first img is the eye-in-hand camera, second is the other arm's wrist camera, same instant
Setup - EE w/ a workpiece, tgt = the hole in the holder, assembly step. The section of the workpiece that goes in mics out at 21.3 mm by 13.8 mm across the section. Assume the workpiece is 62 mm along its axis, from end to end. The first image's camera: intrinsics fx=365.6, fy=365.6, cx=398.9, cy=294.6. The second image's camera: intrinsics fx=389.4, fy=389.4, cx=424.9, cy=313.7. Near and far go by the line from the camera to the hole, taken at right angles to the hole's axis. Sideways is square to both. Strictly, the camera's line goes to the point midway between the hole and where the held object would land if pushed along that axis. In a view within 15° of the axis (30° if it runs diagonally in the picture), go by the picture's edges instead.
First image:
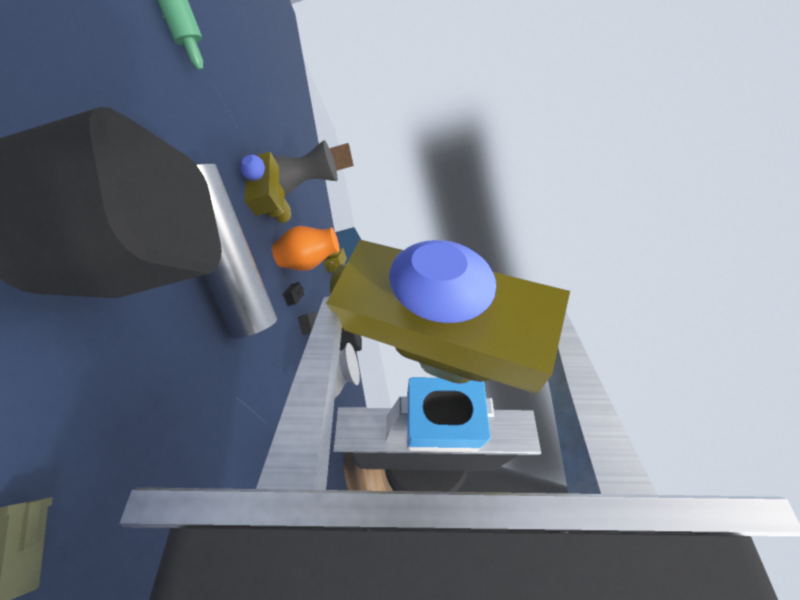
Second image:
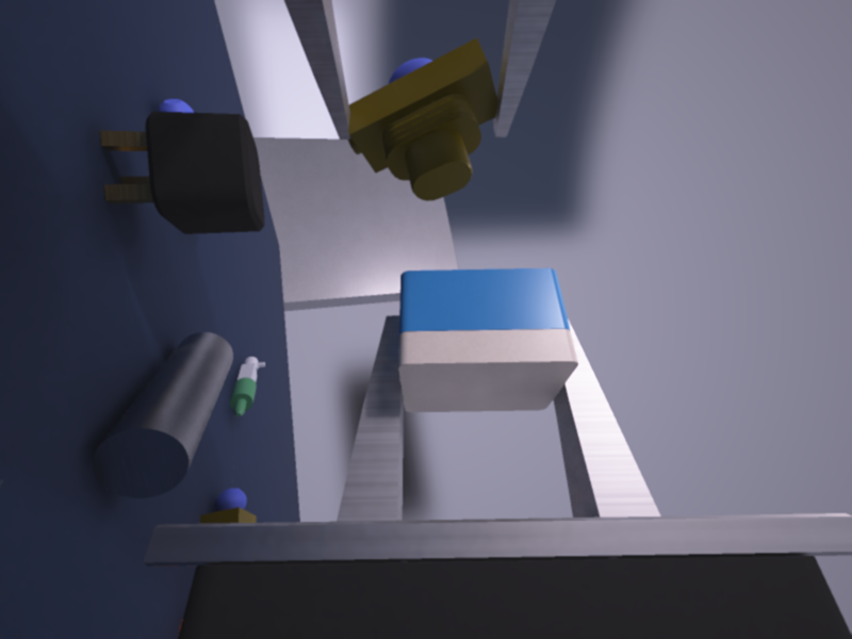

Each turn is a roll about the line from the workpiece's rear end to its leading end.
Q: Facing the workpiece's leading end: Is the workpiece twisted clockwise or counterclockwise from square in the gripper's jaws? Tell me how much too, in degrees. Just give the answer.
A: counterclockwise, 21°
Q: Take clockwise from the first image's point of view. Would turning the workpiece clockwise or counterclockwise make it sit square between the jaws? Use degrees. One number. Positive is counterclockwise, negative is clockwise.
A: 21
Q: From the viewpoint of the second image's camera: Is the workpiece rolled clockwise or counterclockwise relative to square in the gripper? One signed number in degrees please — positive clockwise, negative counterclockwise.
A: -21
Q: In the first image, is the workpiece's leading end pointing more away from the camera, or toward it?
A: away
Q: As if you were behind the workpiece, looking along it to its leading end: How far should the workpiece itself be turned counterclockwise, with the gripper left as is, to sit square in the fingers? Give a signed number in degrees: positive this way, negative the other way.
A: 21
